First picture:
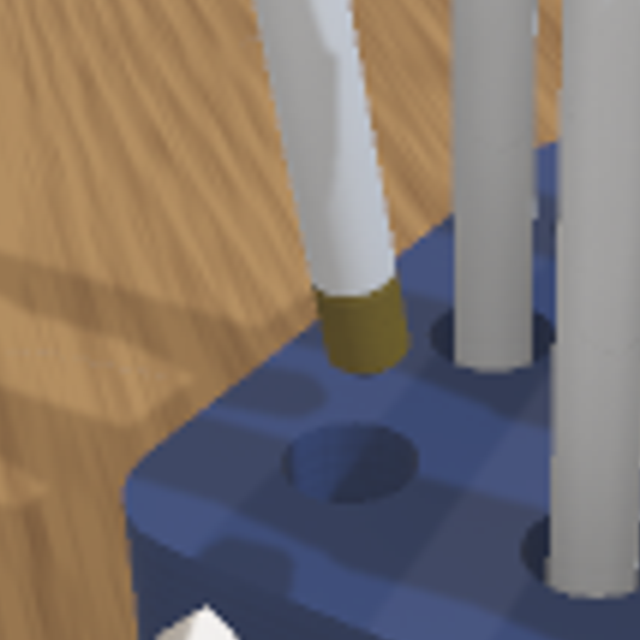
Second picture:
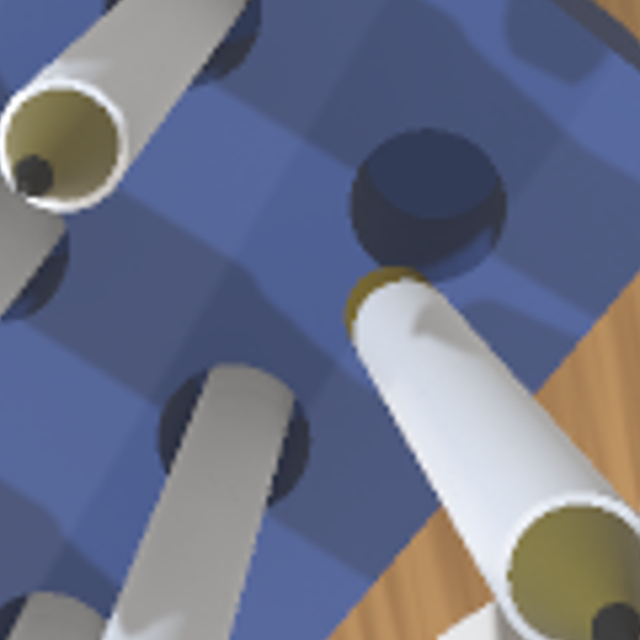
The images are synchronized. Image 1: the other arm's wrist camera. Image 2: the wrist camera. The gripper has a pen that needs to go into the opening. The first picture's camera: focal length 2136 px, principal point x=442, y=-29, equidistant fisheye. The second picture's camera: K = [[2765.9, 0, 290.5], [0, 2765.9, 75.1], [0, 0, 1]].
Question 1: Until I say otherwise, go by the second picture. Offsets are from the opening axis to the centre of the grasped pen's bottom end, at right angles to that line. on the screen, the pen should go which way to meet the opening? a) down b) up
b
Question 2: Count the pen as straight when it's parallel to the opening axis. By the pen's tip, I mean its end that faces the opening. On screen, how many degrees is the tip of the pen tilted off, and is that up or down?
6°, down
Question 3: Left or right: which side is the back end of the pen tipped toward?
Right
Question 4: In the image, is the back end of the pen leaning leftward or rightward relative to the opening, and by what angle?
Rightward, 8°
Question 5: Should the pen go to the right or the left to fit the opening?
It should go to the right.
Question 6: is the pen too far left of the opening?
yes
